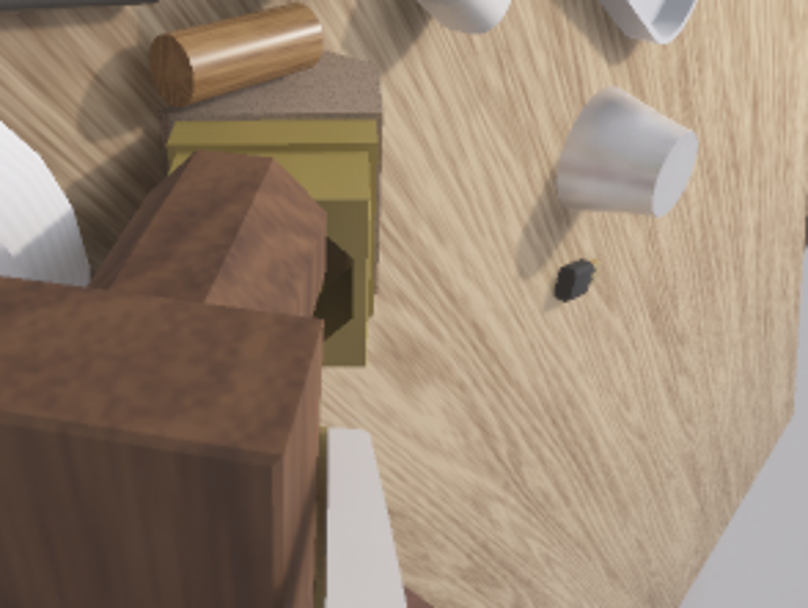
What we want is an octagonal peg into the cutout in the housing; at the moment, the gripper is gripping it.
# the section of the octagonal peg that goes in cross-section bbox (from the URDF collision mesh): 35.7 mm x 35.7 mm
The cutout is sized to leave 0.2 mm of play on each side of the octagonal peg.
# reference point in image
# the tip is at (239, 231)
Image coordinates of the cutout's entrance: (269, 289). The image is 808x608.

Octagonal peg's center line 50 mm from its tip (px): (160, 396)
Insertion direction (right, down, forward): [0.04, -0.59, 0.81]
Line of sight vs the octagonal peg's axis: 35°
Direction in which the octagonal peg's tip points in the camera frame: [0.20, -0.62, 0.76]
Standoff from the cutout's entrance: 3.1 mm
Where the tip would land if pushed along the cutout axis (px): (241, 223)
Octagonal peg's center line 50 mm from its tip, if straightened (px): (208, 388)
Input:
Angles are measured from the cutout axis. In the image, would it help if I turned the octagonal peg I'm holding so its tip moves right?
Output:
No
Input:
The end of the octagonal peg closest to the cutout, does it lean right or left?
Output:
It leans right.
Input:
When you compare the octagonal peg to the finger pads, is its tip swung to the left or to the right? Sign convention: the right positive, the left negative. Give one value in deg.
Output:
9
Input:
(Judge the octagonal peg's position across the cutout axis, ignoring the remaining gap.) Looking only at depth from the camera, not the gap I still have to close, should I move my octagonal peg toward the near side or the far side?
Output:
Toward the far side.
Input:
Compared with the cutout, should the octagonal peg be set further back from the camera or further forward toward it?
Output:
Further back
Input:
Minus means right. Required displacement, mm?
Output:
-7.9 mm
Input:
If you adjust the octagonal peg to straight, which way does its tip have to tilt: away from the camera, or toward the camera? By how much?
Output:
Away from the camera, 4 degrees
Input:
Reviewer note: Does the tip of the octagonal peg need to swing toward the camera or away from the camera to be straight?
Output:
The tip needs to swing 4° away from the camera.
